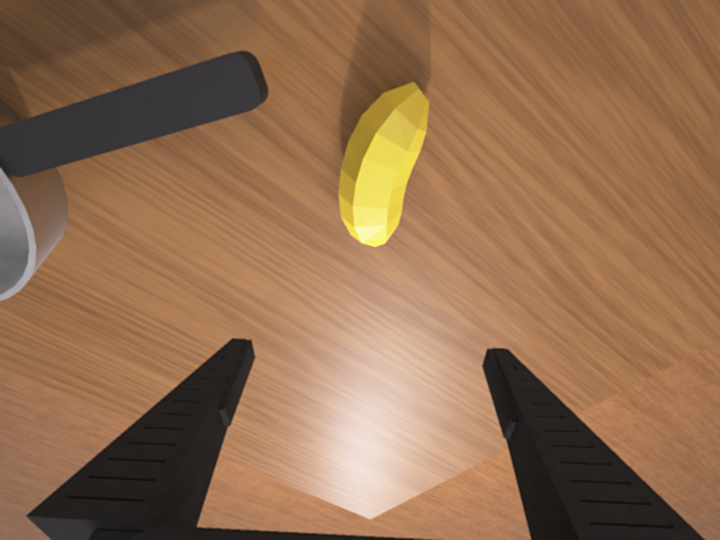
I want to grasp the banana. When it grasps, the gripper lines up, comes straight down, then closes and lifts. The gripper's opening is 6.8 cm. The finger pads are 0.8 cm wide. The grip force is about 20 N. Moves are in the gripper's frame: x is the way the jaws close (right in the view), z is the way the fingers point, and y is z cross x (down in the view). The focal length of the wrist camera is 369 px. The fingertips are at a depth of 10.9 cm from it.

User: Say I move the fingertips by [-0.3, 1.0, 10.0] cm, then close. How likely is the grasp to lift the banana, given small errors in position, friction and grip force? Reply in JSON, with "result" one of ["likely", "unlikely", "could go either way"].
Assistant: {"result": "could go either way"}

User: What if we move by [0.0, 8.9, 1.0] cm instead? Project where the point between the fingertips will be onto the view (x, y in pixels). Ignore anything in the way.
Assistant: [364, 475]

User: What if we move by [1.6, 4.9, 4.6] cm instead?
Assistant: [402, 353]

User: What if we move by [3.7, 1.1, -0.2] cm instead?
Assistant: [487, 385]

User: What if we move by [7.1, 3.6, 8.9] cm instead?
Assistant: [500, 281]
